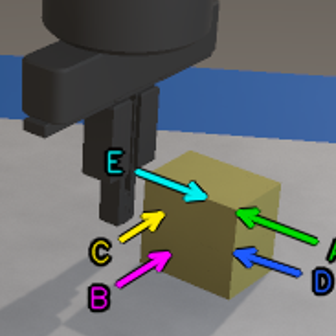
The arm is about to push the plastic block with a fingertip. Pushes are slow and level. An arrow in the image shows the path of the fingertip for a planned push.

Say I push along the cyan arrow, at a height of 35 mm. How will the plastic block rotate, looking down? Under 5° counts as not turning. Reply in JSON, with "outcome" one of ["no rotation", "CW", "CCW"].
{"outcome": "no rotation"}
